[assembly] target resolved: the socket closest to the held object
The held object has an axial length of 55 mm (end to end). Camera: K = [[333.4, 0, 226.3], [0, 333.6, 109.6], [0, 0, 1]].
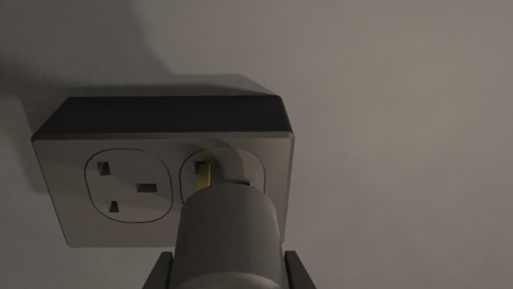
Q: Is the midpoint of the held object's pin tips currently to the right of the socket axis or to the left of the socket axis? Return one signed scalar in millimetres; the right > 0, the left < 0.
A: 2.4
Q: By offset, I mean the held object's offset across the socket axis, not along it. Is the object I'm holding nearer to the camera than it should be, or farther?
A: It's nearer than it should be.
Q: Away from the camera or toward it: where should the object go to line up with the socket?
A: Away from it
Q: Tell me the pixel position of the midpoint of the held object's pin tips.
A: [227, 189]
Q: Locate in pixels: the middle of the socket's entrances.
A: [222, 187]
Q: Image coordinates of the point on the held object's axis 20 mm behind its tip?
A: [228, 225]
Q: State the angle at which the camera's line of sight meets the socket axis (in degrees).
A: 42 degrees
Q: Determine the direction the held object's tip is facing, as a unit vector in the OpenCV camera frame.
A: [0.00, -0.48, 0.88]
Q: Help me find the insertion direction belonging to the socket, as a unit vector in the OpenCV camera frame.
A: [0.00, -0.48, 0.88]
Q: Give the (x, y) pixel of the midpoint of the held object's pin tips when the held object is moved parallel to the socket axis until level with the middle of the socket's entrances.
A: [227, 185]
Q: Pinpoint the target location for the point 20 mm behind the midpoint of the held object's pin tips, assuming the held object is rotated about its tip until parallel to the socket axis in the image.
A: [228, 225]
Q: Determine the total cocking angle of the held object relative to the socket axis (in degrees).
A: 0 degrees
